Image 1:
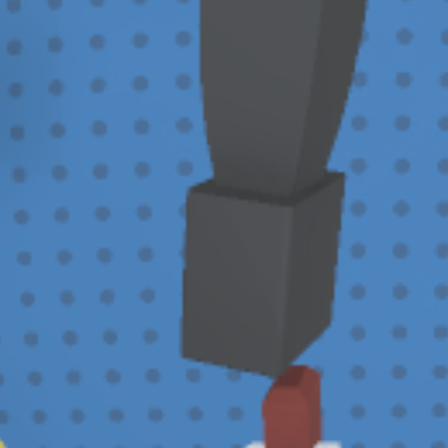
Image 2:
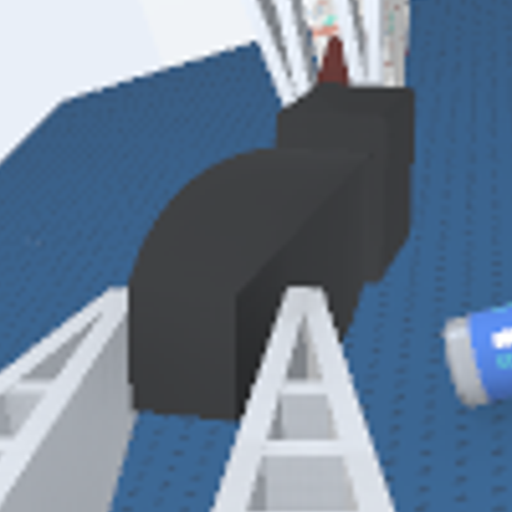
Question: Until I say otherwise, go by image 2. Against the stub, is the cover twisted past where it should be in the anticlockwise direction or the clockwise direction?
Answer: clockwise
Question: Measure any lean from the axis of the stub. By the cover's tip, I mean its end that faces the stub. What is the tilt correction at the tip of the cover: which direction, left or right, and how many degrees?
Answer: Left, 10°
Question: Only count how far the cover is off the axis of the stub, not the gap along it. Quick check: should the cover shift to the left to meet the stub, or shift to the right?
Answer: It should shift to the left.
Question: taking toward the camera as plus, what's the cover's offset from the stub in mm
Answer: +1.5 mm
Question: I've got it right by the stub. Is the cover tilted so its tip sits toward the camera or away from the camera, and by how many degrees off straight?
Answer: Tip away from the camera, 4°
